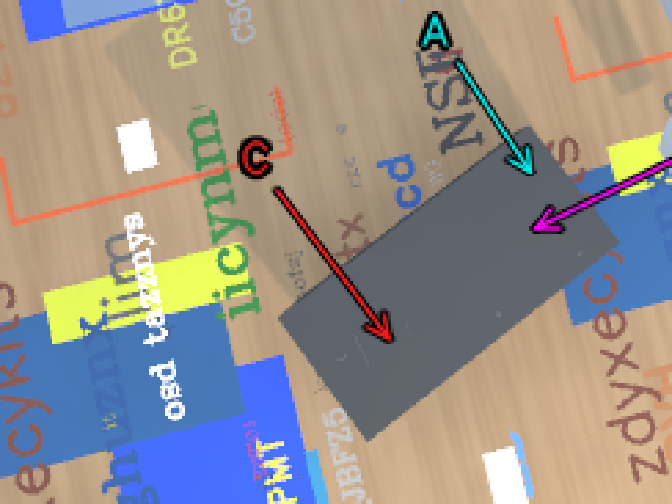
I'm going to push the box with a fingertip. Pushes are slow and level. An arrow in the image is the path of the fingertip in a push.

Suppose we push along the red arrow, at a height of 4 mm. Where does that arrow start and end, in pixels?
From [277, 190] to [388, 338]

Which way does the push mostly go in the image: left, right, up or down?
down

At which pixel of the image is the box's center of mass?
[448, 273]

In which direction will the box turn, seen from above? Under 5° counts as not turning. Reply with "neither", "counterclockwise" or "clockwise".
counterclockwise
